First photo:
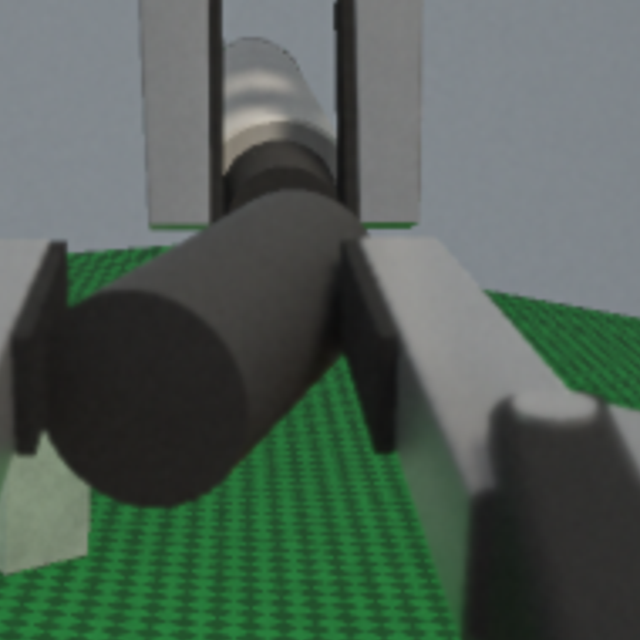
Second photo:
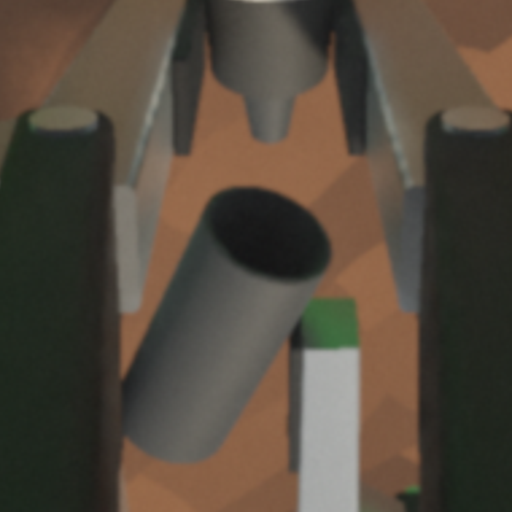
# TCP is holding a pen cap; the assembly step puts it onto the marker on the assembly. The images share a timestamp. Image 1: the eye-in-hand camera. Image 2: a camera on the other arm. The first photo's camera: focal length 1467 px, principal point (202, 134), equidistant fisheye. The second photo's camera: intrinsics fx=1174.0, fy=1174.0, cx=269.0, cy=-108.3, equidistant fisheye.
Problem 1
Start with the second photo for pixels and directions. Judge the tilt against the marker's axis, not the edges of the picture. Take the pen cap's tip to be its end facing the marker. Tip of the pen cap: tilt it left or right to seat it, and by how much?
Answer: Left by 21°
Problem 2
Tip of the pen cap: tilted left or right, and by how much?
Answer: Right by 21°
